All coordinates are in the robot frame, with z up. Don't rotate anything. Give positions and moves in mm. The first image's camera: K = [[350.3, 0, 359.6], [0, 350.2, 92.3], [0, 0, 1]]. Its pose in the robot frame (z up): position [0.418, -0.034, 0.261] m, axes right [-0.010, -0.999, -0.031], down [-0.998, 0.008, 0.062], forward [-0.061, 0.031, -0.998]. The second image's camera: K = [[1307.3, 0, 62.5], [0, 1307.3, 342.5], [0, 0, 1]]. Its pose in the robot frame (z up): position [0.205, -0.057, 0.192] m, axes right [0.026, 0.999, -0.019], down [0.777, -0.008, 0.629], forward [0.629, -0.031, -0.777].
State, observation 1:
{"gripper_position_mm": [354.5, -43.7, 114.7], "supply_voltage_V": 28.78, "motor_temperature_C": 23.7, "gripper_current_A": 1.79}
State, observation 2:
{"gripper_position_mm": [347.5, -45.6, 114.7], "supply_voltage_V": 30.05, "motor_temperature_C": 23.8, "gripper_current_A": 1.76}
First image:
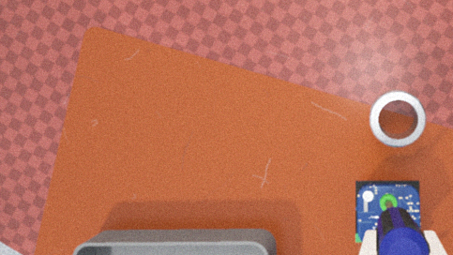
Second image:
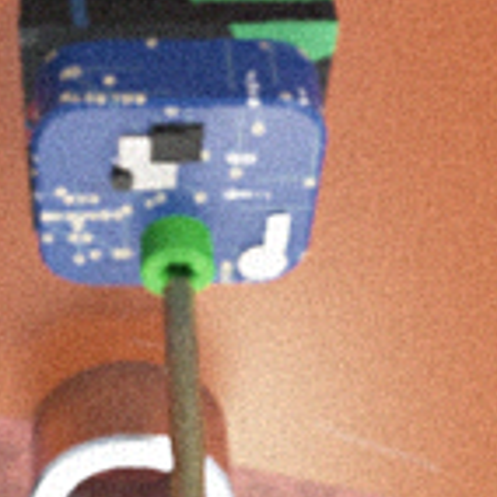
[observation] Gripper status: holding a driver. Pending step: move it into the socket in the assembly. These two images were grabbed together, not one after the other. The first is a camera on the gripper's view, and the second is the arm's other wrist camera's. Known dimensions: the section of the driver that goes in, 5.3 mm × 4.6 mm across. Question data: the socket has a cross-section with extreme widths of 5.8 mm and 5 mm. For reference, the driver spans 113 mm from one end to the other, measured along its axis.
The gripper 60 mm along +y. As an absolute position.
[347.5, 14.4, 114.7]
